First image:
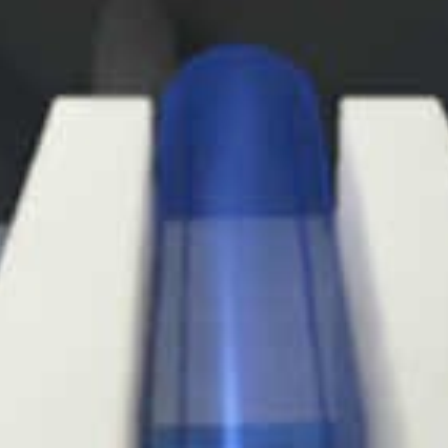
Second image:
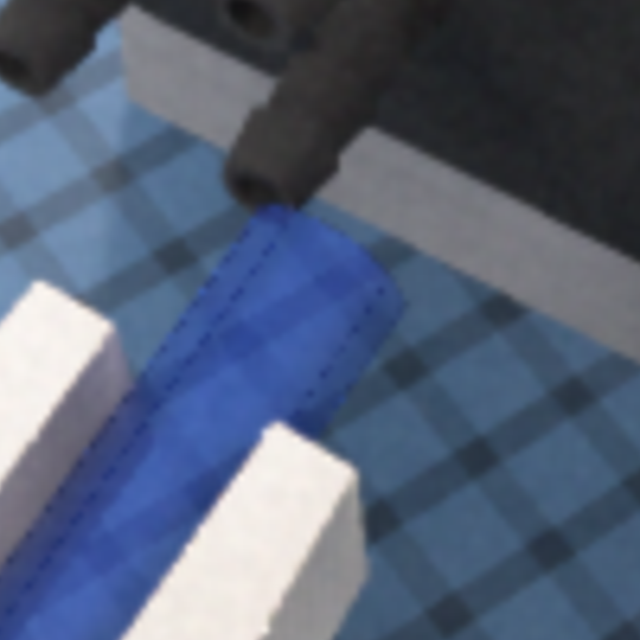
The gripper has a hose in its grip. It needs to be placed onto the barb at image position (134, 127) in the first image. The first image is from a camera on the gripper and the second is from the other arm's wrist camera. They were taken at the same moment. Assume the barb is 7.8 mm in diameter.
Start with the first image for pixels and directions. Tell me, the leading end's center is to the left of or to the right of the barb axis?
right
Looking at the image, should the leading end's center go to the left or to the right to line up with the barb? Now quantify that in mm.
8 mm left
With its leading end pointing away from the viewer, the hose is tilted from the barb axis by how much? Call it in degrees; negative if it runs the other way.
-7
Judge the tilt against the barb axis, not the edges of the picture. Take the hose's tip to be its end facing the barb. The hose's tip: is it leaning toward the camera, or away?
toward
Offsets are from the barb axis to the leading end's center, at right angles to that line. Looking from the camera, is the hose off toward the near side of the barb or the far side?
Near side
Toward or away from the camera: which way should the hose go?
Away from the camera
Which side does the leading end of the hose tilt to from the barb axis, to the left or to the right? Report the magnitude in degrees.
3° right
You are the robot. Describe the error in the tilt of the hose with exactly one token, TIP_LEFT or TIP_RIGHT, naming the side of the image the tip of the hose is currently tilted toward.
TIP_RIGHT
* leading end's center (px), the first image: (238, 111)
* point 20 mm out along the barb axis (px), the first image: (129, 275)
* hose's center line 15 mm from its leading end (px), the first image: (244, 242)
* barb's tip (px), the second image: (256, 193)
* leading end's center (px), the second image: (332, 259)
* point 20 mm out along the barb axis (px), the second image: (102, 405)
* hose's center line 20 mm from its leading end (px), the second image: (169, 490)
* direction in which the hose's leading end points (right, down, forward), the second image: [0.56, -0.78, 0.28]
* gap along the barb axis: 3 mm
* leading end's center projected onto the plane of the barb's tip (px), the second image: (356, 224)
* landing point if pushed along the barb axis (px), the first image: (236, 92)
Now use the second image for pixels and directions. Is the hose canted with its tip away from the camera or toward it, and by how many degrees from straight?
Tip toward the camera, 7°
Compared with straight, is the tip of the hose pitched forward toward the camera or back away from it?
The tip is pitched forward toward the camera.
